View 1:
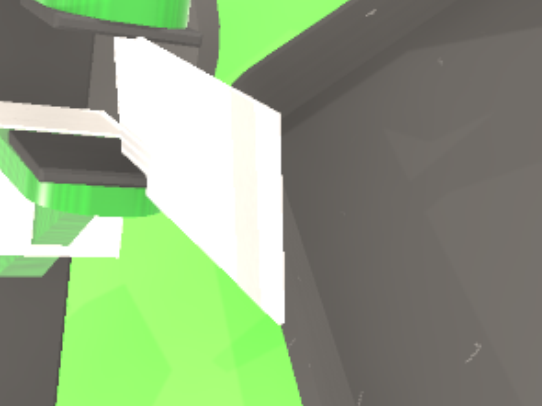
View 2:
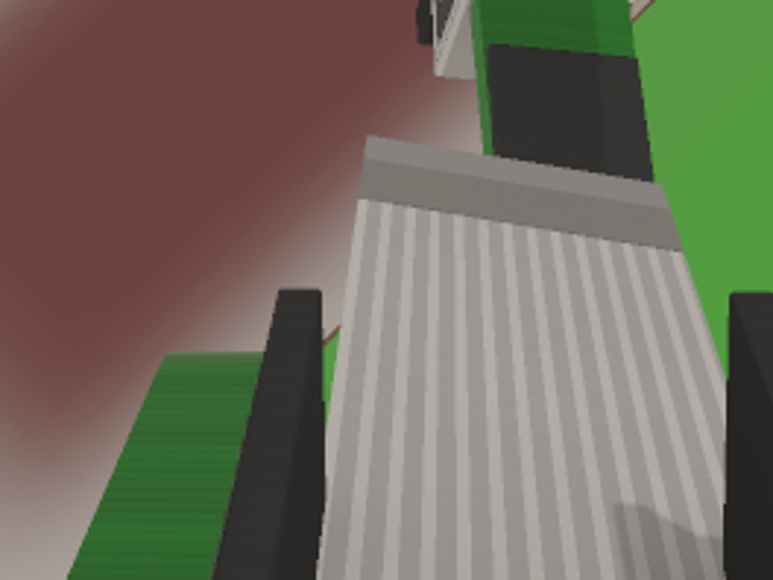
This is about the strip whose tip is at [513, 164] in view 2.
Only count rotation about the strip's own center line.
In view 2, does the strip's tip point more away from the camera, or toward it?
Away

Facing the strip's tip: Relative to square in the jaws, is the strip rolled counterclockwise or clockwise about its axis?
Counterclockwise

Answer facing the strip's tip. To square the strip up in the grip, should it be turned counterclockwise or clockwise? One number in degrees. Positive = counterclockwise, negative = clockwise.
-10

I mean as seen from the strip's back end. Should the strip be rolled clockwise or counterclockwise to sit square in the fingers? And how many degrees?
Counterclockwise, 10°
